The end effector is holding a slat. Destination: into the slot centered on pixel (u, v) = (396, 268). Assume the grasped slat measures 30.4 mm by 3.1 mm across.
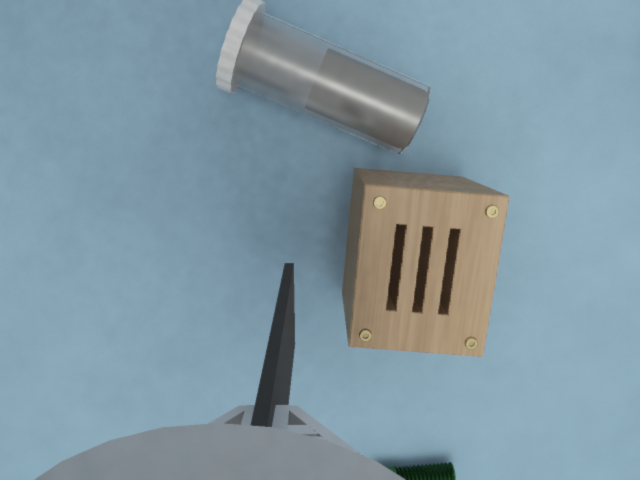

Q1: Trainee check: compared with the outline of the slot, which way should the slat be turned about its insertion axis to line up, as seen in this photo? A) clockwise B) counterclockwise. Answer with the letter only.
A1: A

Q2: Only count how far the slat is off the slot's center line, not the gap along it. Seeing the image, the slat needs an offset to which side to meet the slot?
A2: The right

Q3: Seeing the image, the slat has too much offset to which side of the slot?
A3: The left

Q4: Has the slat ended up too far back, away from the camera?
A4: Yes

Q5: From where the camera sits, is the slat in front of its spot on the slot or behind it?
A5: behind

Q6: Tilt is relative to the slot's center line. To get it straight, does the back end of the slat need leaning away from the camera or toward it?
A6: Toward the camera

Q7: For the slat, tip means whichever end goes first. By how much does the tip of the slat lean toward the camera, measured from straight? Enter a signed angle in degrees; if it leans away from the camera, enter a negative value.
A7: 5°

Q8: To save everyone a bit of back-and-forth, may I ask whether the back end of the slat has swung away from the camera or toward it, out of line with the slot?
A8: Away
